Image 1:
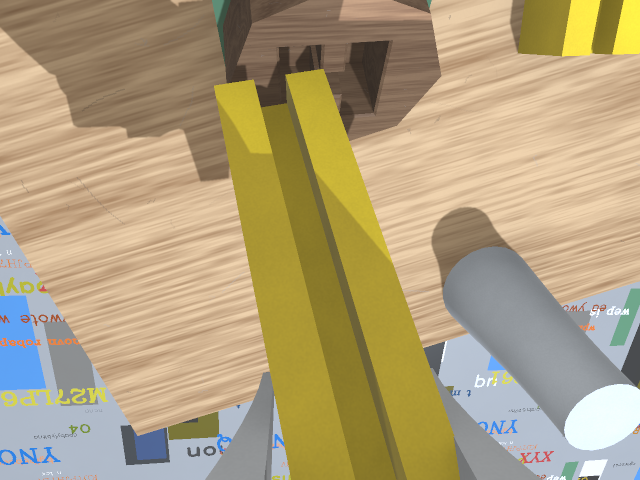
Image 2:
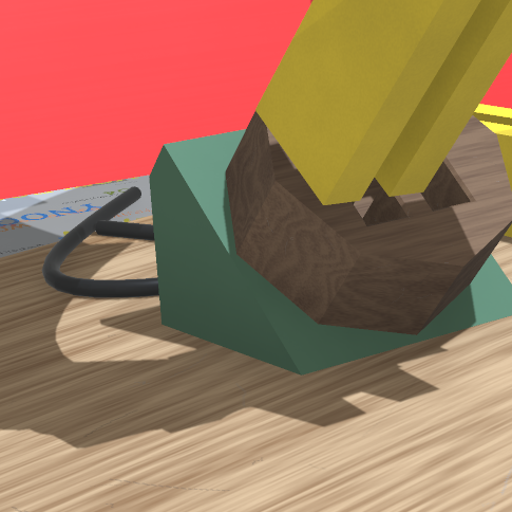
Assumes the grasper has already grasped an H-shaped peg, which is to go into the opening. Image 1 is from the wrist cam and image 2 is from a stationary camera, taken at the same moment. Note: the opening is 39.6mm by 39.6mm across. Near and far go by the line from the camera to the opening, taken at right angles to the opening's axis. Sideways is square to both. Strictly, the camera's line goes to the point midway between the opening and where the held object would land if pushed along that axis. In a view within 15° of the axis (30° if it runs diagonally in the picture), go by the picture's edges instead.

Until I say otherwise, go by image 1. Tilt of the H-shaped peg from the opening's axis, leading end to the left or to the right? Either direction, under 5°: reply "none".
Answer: Left
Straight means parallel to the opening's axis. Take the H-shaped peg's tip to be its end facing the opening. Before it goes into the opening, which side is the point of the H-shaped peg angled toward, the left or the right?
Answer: It's angled toward the left.
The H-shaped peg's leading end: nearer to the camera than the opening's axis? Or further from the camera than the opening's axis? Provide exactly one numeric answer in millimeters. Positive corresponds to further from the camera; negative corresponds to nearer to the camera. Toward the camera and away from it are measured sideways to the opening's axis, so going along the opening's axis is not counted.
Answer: -1.2
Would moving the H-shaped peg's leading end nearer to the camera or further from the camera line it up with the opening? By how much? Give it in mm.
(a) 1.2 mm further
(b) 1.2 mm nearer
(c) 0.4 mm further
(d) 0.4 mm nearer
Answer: a
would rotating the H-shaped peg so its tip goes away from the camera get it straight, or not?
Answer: no
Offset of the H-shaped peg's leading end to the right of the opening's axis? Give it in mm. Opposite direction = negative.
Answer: -24.0
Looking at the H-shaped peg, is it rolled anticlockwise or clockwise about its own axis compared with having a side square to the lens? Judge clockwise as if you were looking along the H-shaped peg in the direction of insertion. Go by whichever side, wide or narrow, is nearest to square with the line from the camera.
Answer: Clockwise
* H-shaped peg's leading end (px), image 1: (273, 116)
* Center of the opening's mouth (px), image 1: (331, 85)
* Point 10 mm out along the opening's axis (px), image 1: (335, 106)
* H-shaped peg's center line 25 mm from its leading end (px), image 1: (287, 168)
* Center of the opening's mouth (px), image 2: (387, 160)
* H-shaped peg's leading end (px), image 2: (339, 151)
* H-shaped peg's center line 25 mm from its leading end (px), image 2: (377, 86)
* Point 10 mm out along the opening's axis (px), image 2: (400, 138)
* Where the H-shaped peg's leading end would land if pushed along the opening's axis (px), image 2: (325, 177)
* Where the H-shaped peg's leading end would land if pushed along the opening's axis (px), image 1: (270, 92)
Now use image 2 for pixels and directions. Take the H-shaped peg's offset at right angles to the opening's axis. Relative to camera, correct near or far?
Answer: Far
